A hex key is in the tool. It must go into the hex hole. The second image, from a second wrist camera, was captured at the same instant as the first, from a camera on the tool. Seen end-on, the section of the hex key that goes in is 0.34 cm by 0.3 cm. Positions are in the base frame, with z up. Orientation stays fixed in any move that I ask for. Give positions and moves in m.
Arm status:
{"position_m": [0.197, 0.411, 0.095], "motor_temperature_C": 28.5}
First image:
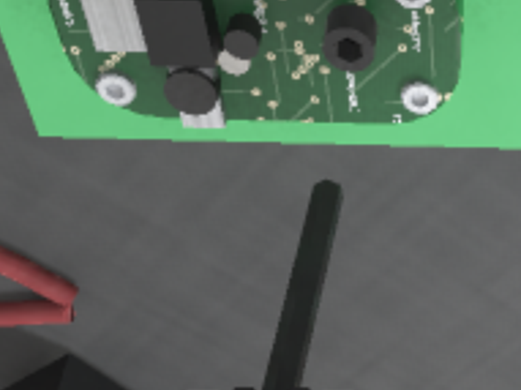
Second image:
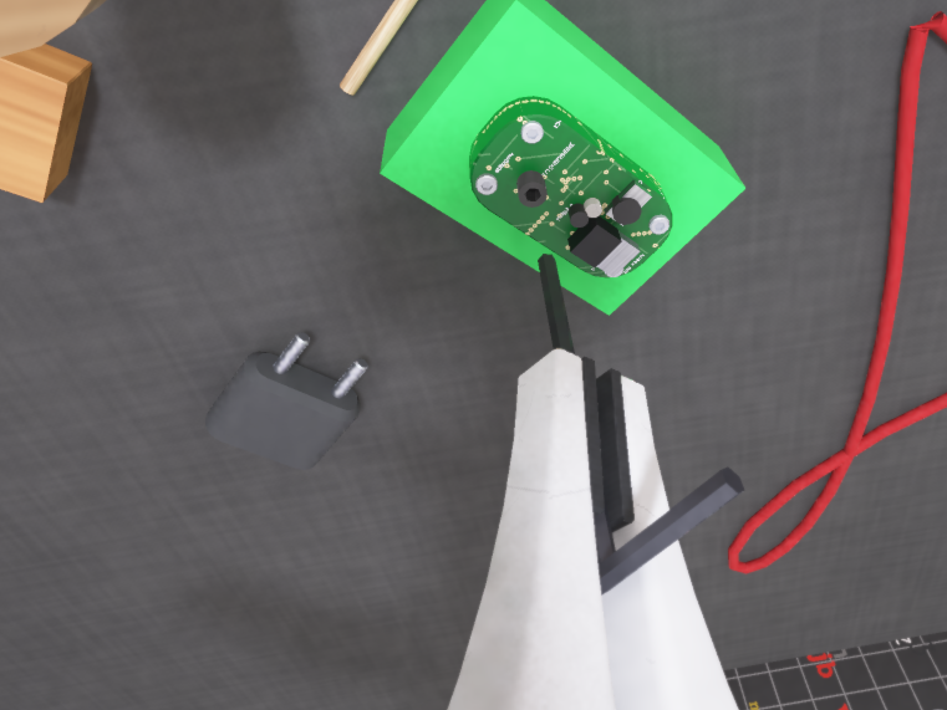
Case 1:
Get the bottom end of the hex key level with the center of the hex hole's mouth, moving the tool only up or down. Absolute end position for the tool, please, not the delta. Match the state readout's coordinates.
[0.197, 0.411, 0.070]
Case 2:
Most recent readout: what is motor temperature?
28.5 C
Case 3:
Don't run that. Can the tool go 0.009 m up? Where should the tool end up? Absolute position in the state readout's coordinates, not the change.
[0.197, 0.411, 0.104]
